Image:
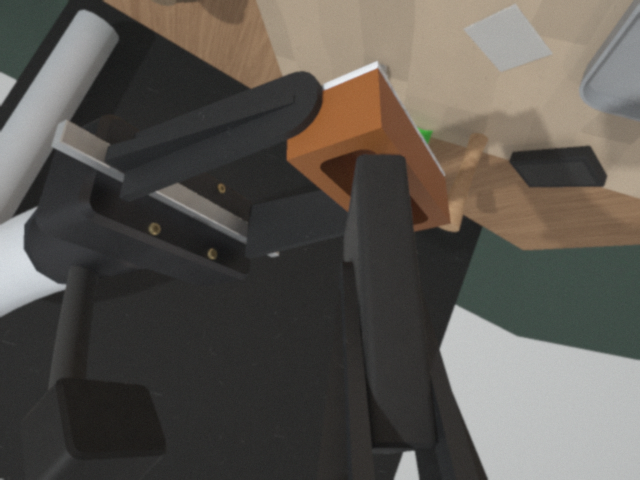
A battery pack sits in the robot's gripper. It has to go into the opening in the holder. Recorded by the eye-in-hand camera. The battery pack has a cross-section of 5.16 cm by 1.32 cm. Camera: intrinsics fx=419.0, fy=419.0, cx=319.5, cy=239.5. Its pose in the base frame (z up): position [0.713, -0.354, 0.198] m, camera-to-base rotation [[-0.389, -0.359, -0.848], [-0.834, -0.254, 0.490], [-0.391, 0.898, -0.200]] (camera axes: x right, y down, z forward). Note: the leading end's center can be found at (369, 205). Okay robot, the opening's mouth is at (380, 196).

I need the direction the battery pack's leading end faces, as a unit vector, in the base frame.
[-0.09, 0.45, -0.89]
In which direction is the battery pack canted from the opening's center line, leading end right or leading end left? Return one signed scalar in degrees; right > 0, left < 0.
-1
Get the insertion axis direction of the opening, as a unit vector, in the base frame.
[0.00, 0.42, -0.91]
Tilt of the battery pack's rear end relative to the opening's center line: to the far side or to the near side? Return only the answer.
near side
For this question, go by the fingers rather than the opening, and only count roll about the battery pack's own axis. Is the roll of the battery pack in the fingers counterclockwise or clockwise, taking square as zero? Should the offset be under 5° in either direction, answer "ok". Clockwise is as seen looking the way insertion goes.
ok
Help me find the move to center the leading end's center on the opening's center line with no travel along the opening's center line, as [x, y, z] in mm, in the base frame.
[-8.5, -1.5, -0.7]
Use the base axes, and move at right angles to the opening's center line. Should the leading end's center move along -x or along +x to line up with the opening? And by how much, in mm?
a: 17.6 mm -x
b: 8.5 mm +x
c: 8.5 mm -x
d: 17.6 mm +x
c
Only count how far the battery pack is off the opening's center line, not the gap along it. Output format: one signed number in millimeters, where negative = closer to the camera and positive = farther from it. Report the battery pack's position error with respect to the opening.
-7.8
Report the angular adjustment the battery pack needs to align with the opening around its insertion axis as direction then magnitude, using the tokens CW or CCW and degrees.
CCW 32
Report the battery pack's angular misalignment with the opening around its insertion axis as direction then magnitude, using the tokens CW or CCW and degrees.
CW 32
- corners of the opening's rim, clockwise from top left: (314, 164), (370, 145), (431, 221), (387, 230)
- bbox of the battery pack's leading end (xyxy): [345, 154, 402, 241]
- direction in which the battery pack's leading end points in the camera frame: [0.00, -0.88, 0.47]
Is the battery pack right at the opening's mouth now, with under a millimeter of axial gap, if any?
no
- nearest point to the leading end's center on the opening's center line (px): (381, 215)
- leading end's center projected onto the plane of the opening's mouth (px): (368, 185)
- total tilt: 5°
